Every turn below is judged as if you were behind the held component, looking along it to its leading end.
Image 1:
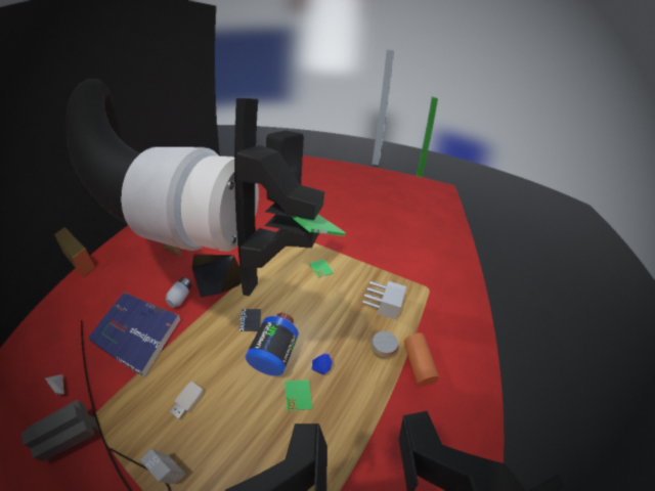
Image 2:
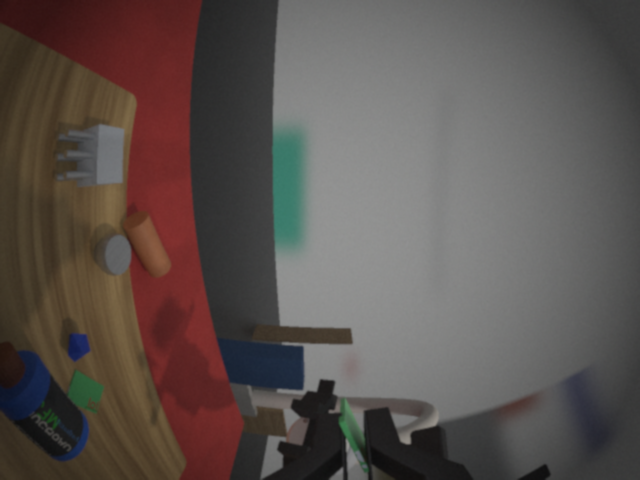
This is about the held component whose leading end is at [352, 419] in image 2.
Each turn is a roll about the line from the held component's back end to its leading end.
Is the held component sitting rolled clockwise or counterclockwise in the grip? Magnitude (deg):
counterclockwise, 18°
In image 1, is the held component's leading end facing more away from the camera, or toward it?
toward
